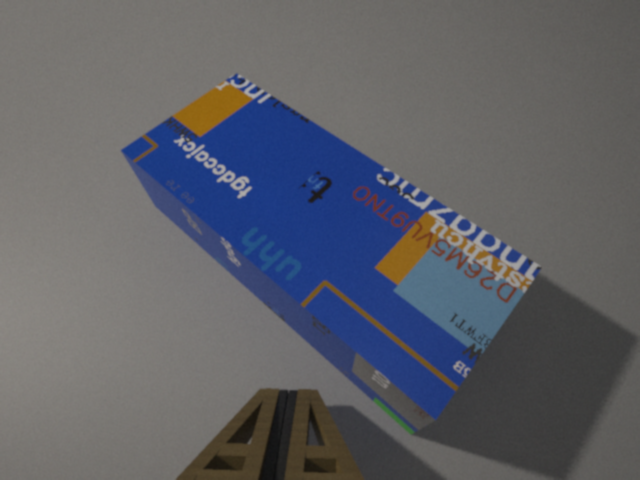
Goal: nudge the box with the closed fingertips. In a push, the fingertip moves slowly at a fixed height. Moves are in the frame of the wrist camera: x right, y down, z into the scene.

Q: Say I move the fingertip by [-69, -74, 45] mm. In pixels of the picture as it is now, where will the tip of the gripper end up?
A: [109, 149]

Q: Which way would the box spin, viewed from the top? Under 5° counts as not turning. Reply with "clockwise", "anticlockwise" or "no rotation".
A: no rotation
